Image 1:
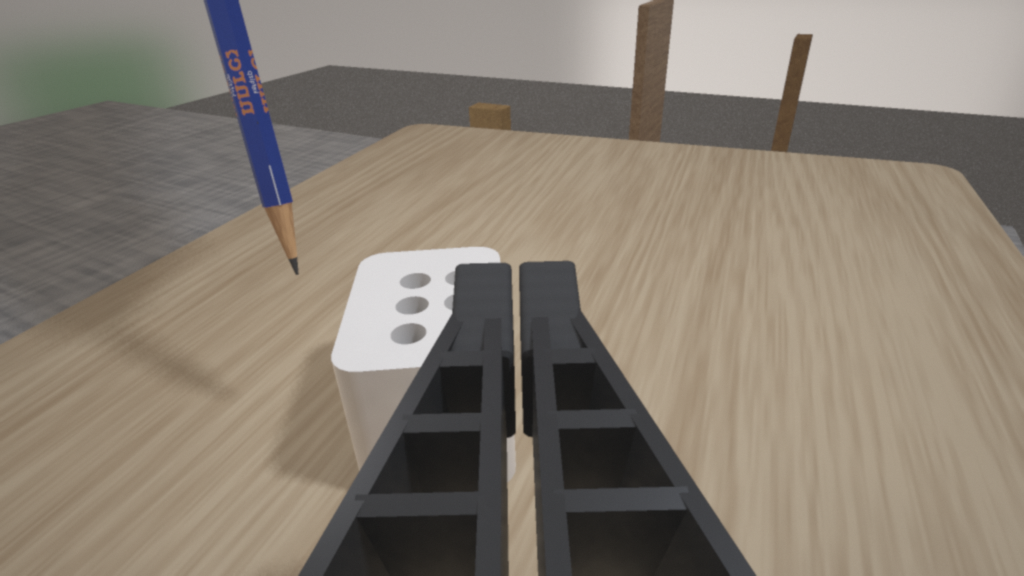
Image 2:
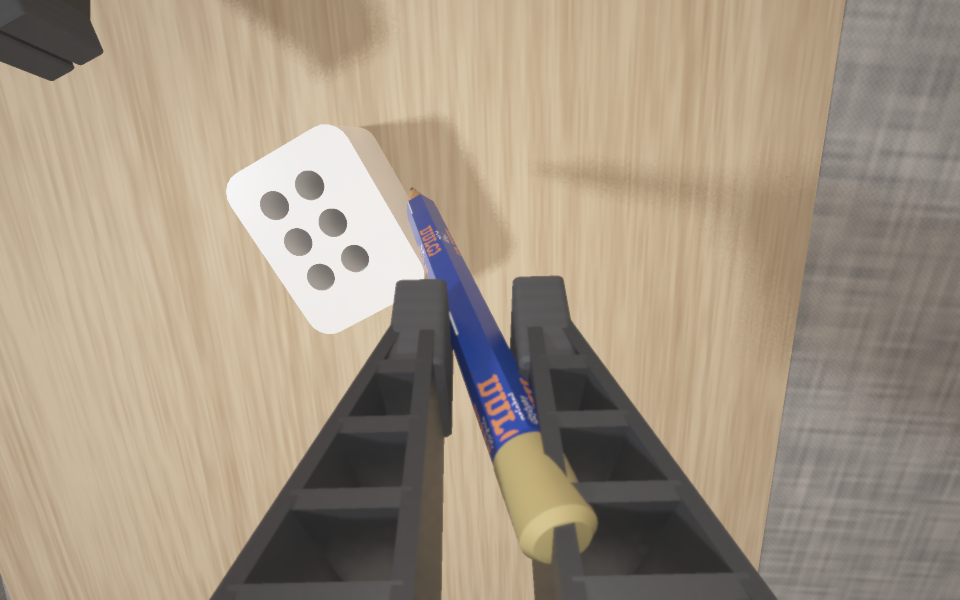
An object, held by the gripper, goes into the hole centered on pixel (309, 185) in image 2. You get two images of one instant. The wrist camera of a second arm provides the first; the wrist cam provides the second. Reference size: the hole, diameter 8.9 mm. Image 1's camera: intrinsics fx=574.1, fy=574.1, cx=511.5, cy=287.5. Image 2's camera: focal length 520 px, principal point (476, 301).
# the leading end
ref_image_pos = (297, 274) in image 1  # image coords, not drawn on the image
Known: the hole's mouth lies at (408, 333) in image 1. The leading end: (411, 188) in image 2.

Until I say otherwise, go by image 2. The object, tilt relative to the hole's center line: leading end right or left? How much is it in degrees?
left, 13°

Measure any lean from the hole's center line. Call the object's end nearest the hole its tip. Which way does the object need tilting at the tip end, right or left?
Right

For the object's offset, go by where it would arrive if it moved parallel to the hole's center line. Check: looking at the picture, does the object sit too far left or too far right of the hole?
Too far right

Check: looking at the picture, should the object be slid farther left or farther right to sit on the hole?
Farther left

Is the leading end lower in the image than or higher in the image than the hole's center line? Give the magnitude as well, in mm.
0.0 mm

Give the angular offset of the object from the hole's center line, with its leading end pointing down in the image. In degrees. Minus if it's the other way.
-11

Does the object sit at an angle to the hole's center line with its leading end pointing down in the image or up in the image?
up
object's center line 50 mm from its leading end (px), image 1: (240, 70)
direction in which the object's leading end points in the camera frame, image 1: [0.16, 0.95, 0.27]
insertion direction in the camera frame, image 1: [0.03, 0.85, 0.52]
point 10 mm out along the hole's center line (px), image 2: (298, 188)
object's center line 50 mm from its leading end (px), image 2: (441, 258)
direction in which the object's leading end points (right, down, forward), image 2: [-0.23, -0.47, 0.86]
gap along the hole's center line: 10.3 mm
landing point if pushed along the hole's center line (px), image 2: (415, 185)
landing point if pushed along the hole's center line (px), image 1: (306, 308)
